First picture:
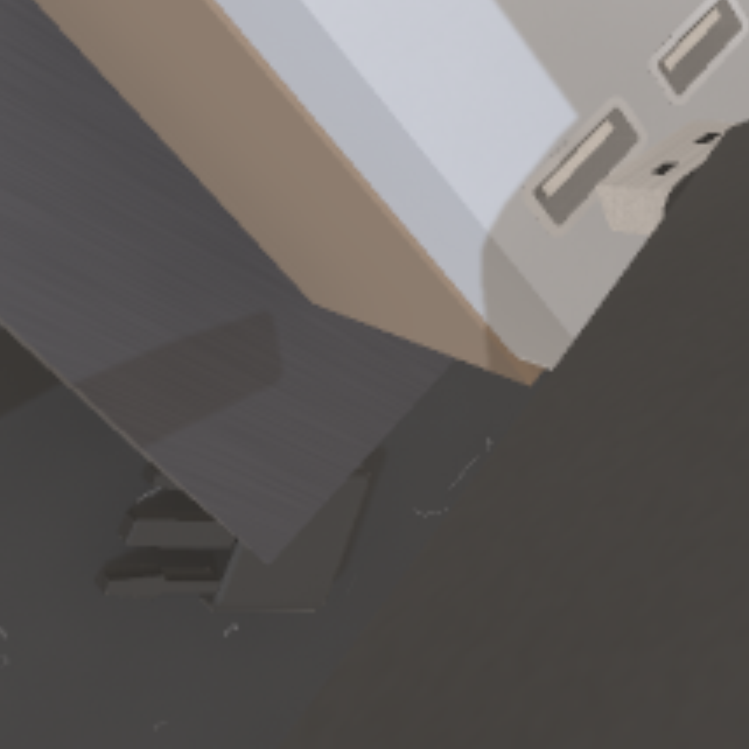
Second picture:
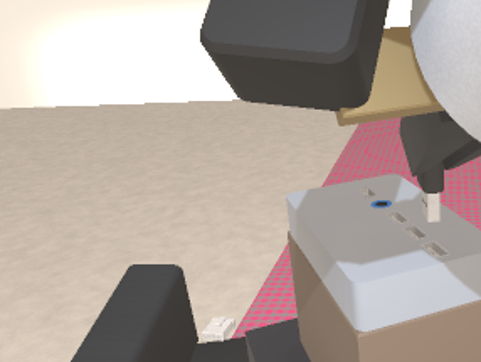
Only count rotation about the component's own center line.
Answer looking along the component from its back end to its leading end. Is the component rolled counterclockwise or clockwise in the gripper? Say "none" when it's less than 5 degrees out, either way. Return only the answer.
Clockwise

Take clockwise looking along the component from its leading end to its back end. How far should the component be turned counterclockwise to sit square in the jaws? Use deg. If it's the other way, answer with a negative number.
-16

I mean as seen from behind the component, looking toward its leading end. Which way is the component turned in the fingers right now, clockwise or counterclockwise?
Clockwise

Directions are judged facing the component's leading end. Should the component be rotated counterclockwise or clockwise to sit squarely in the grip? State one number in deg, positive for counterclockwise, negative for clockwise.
-16
